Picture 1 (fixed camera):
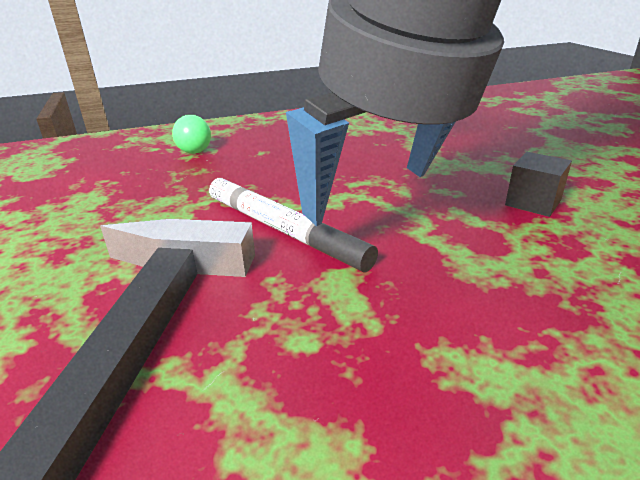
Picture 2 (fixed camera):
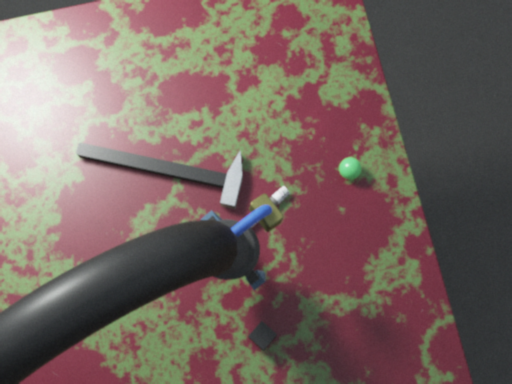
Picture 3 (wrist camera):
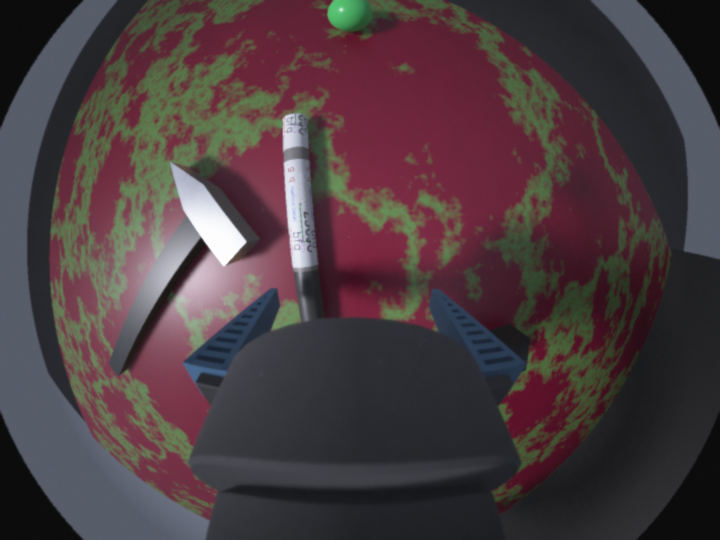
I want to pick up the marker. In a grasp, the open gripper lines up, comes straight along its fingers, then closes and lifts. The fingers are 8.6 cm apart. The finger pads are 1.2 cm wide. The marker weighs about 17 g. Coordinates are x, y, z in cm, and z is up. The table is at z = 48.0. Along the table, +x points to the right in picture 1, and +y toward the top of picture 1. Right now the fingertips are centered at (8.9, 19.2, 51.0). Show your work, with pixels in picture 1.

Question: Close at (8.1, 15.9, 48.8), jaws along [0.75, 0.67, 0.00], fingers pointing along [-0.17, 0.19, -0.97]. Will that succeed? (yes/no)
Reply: Open fingertips: (300, 285) and (407, 227)
Their height above the table: 0.8 cm
Way in: clear.
The fingers overlap it by 0.9 cm from their tips.
Width at the pads: 1.6 cm
Once gripped, the pads press on it about 10° from head-on.
Weight: about 17 g
Center of mass: (284, 219)
The pads can hold that.
Answer: yes
